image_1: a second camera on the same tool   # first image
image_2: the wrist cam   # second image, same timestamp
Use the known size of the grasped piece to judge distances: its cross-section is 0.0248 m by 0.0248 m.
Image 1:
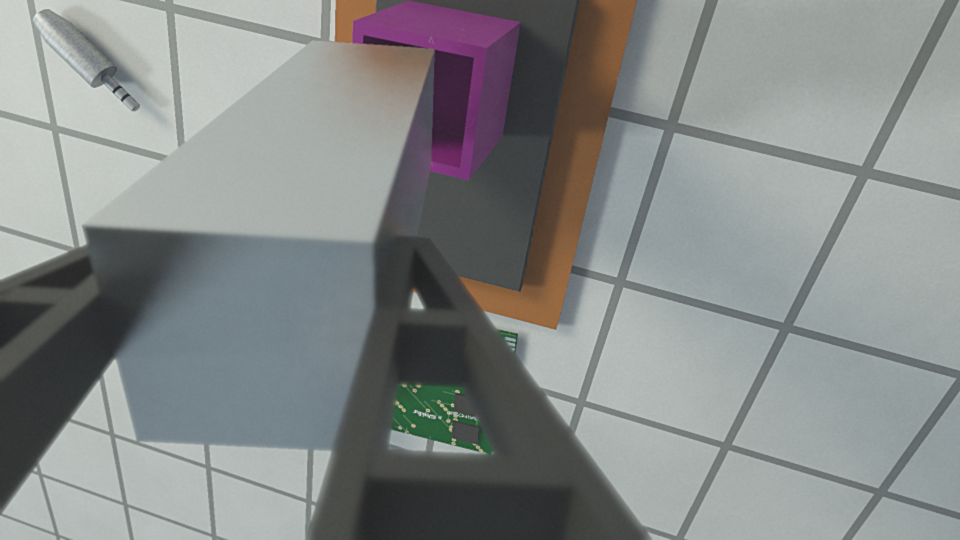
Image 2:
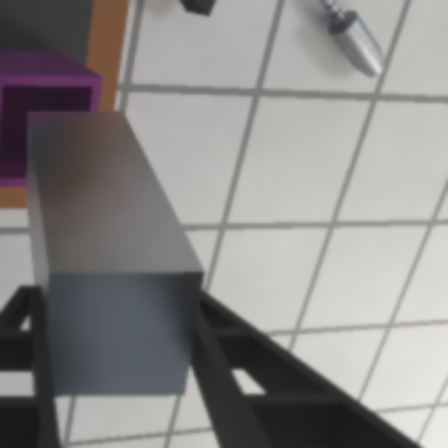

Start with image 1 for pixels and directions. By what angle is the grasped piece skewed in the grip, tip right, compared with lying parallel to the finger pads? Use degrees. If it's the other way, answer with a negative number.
0

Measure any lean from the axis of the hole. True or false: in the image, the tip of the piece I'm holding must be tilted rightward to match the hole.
True

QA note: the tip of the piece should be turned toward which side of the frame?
Right

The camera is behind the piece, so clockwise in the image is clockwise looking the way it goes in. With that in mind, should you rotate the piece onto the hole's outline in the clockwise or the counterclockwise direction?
Rotate it in the clockwise direction.

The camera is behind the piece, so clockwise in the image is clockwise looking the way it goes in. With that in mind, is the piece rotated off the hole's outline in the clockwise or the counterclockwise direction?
It's rotated off in the counterclockwise direction.

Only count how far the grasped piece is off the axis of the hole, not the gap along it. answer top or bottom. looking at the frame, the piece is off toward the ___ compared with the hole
top

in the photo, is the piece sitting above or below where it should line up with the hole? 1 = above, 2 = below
1
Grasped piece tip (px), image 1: (374, 105)
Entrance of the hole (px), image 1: (413, 103)
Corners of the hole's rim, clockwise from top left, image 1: (363, 34), (474, 57), (459, 168), (358, 144)
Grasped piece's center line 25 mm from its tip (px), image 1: (354, 142)
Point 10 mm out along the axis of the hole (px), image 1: (397, 115)
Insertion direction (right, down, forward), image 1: [0.25, -0.48, 0.84]
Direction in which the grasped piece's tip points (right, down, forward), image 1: [0.00, -0.49, 0.87]
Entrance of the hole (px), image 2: (44, 133)
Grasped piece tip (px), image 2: (73, 157)
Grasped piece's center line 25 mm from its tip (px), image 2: (82, 193)
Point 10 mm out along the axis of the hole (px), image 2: (55, 143)
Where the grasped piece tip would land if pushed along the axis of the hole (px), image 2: (56, 142)
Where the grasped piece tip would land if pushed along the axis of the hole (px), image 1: (398, 89)

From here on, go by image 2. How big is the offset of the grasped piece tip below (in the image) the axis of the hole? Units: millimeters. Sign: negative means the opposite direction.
2.8

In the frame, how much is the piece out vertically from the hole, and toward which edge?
2.8 mm, toward the bottom edge
